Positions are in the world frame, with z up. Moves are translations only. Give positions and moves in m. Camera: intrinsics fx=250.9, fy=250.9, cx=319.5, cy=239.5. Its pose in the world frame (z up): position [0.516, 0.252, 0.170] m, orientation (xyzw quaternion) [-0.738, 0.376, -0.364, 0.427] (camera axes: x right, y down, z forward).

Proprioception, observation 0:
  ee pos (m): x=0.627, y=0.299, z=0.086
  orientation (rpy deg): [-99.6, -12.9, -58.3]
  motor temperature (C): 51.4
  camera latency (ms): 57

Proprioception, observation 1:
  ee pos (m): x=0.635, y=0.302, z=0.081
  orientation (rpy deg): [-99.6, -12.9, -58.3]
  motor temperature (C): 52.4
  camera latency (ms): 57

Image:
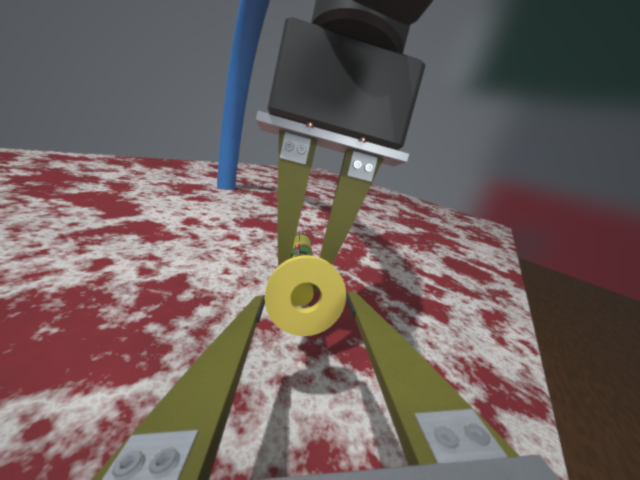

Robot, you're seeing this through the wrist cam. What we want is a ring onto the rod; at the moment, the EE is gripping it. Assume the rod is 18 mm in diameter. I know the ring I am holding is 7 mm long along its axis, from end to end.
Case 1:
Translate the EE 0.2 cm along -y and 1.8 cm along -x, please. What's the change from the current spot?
x=-0.018, y=-0.002, z=0.000

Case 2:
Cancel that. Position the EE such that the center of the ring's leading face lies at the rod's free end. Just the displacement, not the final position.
x=0.002, y=0.005, z=-0.003
